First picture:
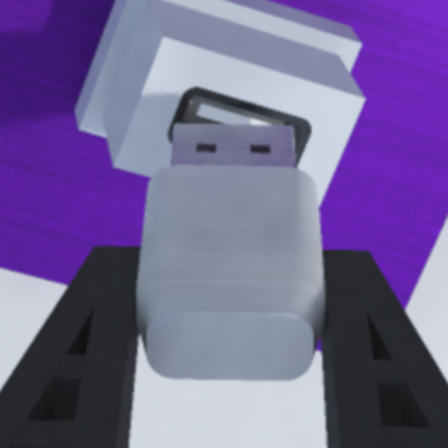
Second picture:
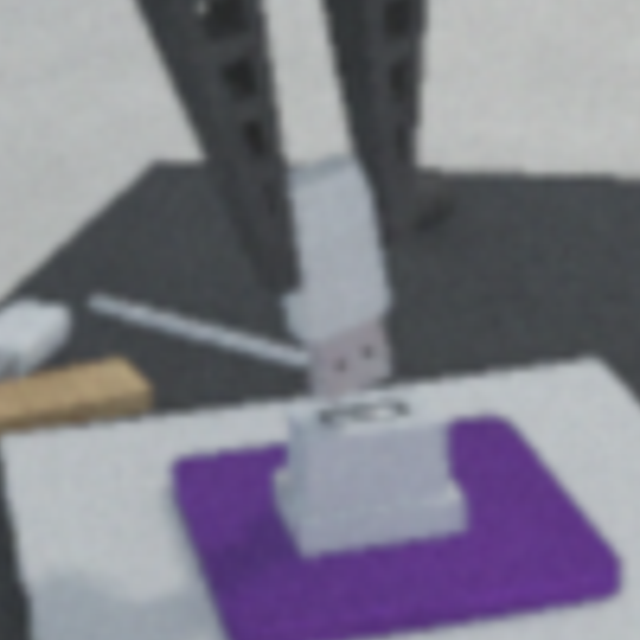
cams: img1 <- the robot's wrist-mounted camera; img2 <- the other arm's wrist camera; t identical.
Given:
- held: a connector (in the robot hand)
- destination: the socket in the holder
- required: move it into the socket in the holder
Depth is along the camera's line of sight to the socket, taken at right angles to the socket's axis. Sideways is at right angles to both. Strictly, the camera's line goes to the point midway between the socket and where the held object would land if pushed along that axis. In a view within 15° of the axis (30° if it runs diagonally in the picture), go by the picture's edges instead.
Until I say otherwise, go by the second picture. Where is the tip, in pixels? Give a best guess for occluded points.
(351, 385)
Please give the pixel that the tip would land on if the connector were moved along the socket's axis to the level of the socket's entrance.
(353, 413)
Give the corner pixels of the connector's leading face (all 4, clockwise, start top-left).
(312, 395), (374, 365), (390, 375), (328, 405)
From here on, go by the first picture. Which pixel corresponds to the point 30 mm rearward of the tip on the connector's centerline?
(230, 298)
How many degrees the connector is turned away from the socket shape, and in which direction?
20° counterclockwise
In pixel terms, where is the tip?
(233, 143)
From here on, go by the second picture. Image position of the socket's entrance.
(364, 412)
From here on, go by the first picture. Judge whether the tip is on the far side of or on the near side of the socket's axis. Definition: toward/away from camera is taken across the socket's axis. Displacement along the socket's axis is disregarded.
near side
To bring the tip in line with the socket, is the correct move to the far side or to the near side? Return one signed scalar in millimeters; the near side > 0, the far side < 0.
-1.4
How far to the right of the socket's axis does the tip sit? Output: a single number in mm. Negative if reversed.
-1.0
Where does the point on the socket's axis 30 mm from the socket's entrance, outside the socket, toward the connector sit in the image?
(295, 265)
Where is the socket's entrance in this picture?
(240, 132)
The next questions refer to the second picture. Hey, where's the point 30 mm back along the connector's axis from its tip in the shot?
(321, 216)
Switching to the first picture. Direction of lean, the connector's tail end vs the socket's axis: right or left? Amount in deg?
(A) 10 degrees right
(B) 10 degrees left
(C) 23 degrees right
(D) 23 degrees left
B
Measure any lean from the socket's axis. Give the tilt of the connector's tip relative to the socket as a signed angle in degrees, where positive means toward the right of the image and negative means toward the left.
+10°
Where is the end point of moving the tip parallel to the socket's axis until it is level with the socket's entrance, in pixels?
(225, 124)
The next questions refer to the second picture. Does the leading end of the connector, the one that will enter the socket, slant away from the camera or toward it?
away
